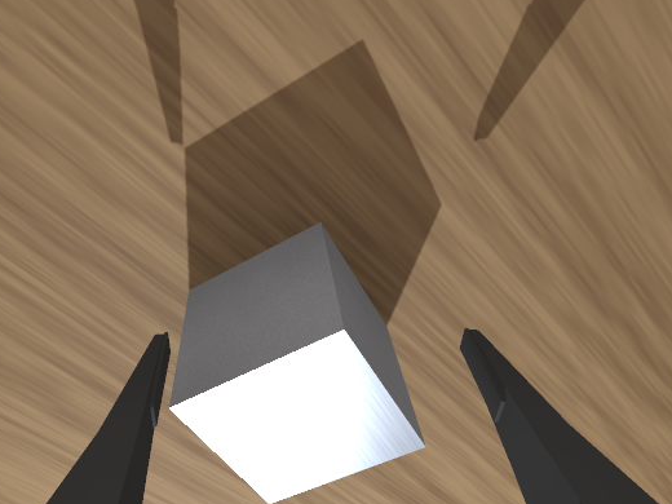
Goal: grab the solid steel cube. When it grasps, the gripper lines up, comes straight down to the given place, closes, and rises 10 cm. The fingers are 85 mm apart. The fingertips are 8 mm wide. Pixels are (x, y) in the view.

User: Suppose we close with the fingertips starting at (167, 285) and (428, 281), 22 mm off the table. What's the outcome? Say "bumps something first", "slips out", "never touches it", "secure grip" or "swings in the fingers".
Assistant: slips out
